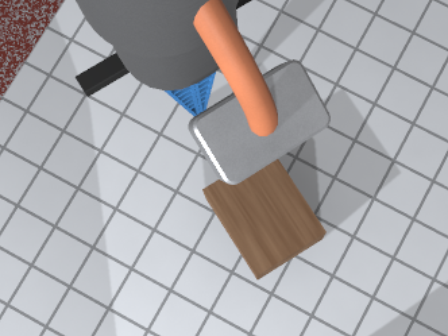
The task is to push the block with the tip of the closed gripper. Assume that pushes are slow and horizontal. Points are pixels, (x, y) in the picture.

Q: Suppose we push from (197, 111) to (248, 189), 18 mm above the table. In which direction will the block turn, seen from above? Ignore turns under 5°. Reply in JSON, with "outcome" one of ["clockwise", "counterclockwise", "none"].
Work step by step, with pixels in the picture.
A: In the picture, it goes mostly down.
The center of mass is at (264, 215).
The push's line passes through the center of mass.
Pushing down, through the center of mass, slides it with almost no turn.
Answer: {"outcome": "none"}
